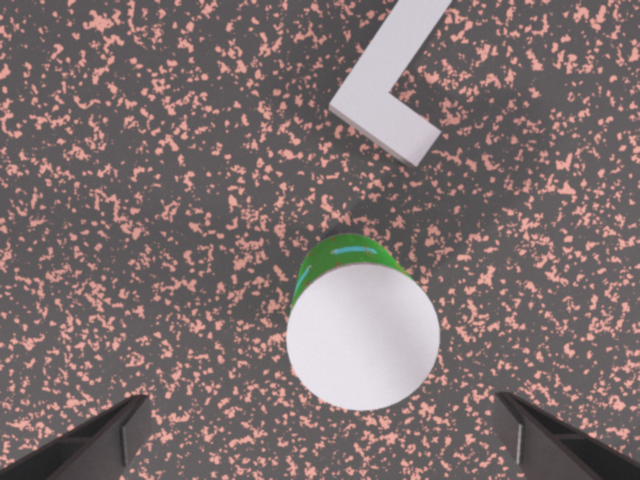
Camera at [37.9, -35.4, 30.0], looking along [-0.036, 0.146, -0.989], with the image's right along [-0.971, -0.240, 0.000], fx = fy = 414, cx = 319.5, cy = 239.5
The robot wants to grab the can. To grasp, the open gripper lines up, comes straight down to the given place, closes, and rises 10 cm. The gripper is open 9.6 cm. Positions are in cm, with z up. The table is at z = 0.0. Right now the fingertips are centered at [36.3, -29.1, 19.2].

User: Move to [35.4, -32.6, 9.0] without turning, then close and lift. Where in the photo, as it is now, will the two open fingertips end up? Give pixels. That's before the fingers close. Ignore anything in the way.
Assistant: [262, 244] and [448, 243]

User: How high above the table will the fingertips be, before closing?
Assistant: 9.0 cm

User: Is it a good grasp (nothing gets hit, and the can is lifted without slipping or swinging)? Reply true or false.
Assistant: false

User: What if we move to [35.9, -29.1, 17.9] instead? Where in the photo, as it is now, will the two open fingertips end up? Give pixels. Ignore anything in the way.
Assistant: [182, 390] and [487, 388]

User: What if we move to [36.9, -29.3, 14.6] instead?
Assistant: [186, 338] and [431, 336]
